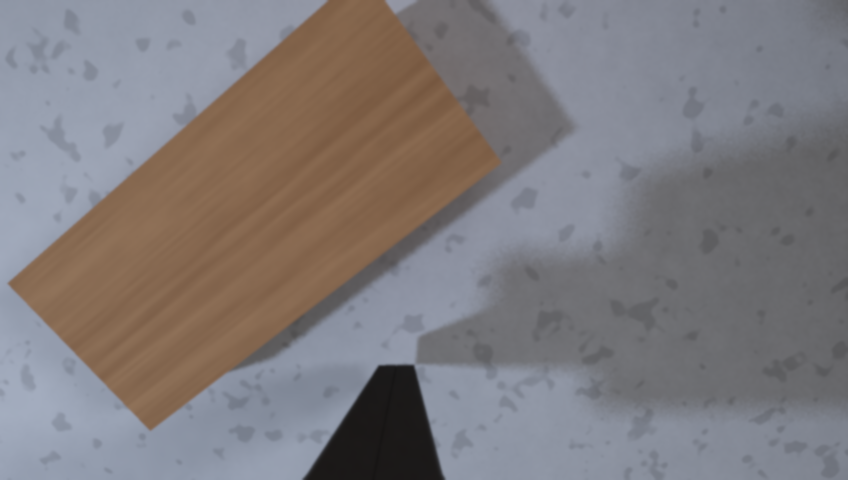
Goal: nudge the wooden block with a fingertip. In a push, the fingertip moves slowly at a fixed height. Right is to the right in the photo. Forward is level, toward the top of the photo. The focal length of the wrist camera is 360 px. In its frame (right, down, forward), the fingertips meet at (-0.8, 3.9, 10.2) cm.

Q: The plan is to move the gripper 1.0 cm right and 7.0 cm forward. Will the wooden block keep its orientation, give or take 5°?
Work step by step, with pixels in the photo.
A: The push goes from (397, 375) to (433, 119).
In the photo, it goes mostly up.
The center of mass is at (269, 219). Projected to the push's height, it's at (273, 218).
The push's line passes right of the center of mass.
Pushing up, right of the center of mass, turns it counterclockwise.
Answer: No.

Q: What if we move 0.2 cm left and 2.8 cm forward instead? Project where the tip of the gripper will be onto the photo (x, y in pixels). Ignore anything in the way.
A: (390, 280)
